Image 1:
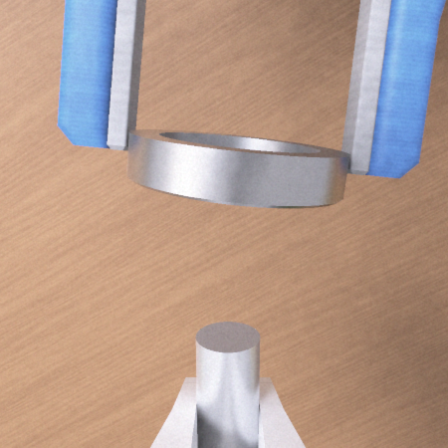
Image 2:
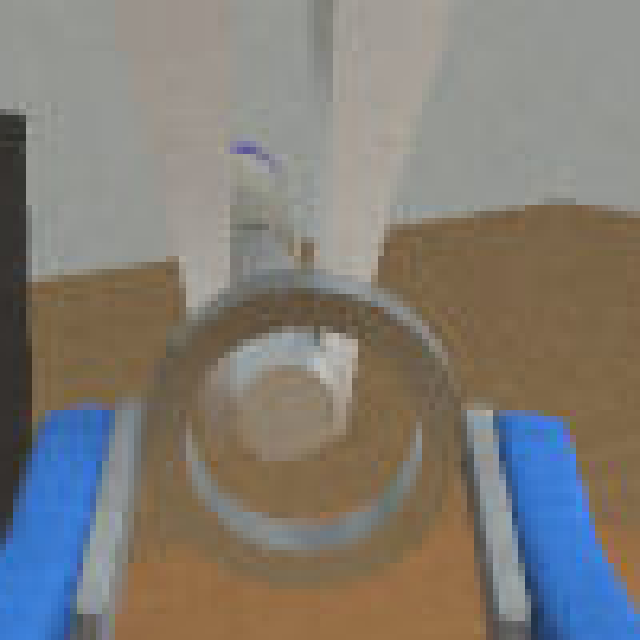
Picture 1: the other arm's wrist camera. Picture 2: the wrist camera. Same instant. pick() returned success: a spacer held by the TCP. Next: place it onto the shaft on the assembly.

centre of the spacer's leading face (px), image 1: x=235, y=184
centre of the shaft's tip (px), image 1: x=227, y=336
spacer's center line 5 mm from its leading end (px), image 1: x=239, y=142
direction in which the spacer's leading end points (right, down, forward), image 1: [-0.10, 0.97, 0.21]
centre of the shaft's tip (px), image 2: x=286, y=412
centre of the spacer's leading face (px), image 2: x=303, y=416
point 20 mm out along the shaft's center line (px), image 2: x=306, y=503
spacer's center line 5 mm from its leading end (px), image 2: x=303, y=441
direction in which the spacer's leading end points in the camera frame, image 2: [0.00, -0.17, 0.99]
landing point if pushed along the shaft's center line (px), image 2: x=278, y=313
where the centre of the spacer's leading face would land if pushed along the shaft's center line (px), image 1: x=234, y=373

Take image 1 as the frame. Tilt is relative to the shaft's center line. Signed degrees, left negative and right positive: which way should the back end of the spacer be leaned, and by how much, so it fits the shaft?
-6°

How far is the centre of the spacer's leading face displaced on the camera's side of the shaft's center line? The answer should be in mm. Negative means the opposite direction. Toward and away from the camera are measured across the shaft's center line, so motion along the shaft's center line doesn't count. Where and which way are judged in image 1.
10

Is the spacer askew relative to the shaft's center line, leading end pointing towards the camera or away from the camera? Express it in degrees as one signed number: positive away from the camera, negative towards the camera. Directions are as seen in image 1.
-1

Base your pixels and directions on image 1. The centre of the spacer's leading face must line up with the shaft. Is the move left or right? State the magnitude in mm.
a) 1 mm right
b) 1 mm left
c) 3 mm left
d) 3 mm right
b

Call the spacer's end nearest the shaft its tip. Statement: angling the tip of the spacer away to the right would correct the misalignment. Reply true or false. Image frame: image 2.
false
